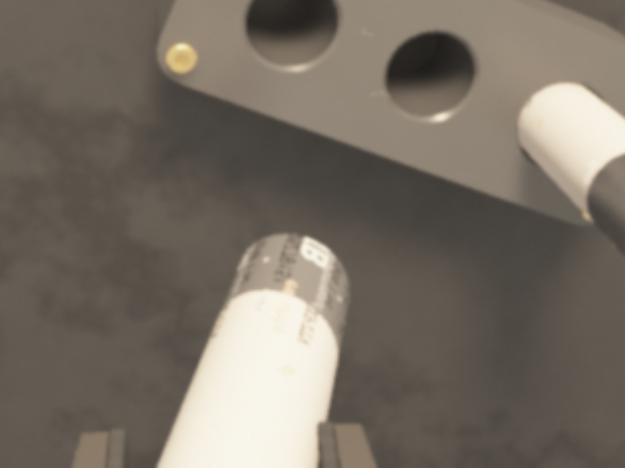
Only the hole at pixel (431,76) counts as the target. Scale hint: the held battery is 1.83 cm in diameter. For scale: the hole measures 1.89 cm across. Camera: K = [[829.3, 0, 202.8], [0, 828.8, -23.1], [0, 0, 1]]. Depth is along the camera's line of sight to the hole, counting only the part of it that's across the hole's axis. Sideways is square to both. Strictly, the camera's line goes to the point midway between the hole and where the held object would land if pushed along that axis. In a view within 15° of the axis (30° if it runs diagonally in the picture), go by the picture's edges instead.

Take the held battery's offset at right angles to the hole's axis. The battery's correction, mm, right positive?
40.0 mm

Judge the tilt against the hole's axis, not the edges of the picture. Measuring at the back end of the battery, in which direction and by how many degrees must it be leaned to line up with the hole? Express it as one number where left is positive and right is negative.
-17°

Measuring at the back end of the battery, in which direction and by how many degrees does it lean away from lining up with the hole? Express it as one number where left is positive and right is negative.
+17°

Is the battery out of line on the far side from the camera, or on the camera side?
On the far side from the camera, 0.7 mm.

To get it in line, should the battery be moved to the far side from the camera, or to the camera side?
To the camera side, 0.7 mm.

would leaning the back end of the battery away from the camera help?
yes

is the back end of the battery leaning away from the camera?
no
